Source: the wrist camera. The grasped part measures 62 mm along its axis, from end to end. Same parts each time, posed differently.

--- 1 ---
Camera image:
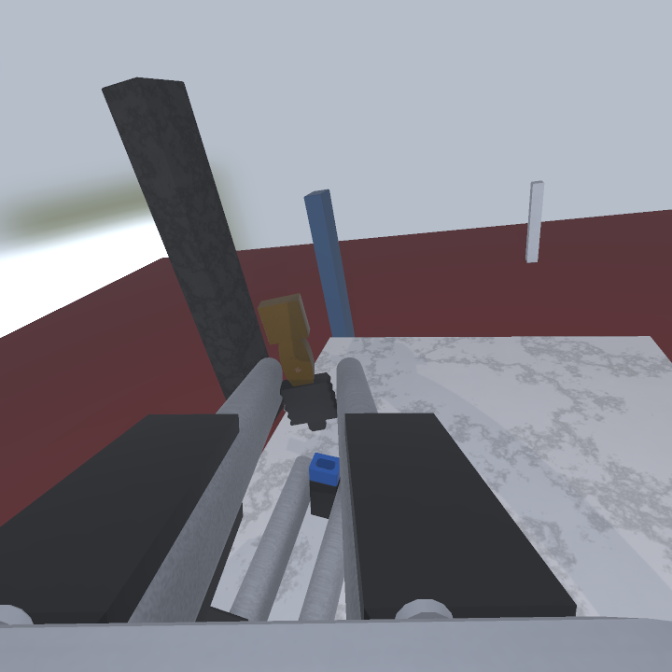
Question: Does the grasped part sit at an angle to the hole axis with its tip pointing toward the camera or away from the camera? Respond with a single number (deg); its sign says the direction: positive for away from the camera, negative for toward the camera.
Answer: -5
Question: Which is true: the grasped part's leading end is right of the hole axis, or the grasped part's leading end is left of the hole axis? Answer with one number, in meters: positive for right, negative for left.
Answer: -0.0030
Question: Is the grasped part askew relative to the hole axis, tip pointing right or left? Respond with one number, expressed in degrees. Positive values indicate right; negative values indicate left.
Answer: 13
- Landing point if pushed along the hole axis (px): (319, 460)

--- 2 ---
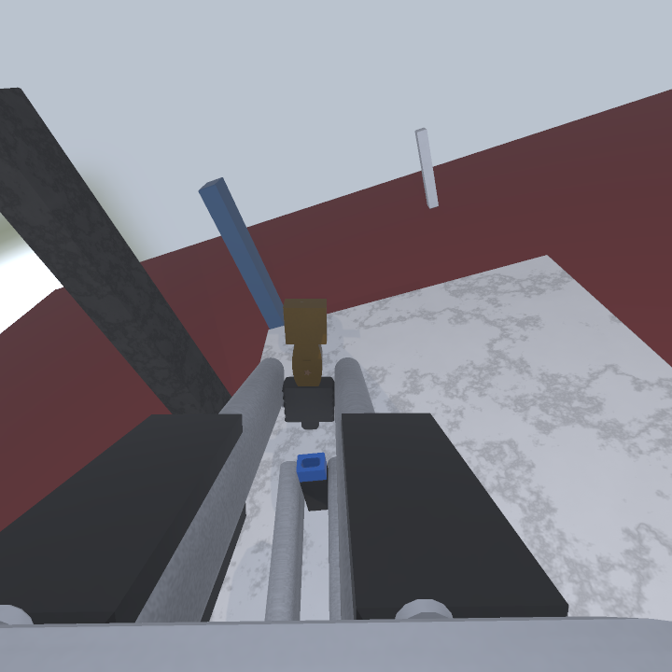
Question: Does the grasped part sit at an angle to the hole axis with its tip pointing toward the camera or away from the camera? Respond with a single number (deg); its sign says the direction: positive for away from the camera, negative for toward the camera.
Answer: -2
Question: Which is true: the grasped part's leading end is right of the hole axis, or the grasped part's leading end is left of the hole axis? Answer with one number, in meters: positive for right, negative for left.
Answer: 0.0040
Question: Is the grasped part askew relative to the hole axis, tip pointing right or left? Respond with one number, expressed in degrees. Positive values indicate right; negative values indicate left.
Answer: -8
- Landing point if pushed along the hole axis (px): (318, 461)

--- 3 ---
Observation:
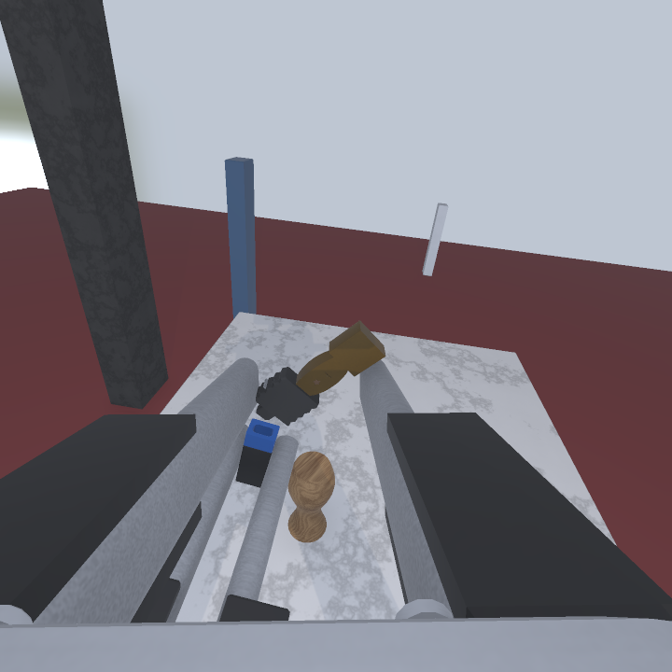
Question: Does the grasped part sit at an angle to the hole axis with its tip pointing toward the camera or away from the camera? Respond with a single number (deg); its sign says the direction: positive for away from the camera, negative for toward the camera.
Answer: 1
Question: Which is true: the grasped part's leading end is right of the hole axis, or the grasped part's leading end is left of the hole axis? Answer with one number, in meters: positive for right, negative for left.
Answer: -0.0024
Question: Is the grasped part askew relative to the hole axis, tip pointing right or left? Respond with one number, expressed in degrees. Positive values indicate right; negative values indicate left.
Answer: -34
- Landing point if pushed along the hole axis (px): (257, 433)
